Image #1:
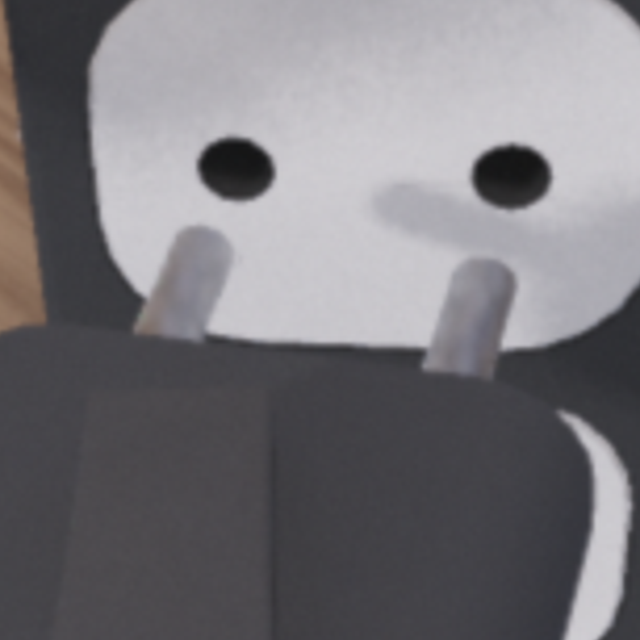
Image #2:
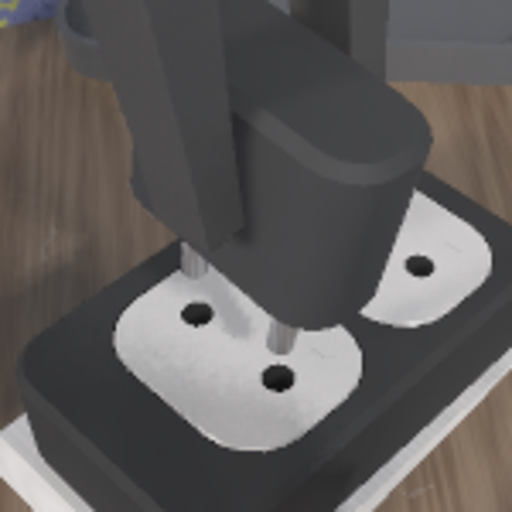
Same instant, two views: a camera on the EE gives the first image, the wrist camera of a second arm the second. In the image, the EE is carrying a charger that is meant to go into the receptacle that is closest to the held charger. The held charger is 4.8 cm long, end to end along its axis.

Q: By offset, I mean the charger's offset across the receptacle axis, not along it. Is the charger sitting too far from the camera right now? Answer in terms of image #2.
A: No
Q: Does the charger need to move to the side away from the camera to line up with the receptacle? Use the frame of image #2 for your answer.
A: Yes
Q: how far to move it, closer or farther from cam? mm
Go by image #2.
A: farther, 1.2 mm
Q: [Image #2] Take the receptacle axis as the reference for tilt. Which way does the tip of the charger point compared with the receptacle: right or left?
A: Left
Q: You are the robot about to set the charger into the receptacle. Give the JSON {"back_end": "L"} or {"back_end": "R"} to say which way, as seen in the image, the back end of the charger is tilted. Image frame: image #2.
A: {"back_end": "R"}
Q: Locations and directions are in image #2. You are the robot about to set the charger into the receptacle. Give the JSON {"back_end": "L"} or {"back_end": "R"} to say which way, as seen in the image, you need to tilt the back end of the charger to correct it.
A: {"back_end": "L"}
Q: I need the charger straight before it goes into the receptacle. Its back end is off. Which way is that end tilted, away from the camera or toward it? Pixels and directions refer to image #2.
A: Toward the camera.
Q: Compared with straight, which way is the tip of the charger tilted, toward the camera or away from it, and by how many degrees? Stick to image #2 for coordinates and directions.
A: Away from the camera, 4°
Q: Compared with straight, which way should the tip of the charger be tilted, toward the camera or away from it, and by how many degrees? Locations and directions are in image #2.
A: Toward the camera, 4°
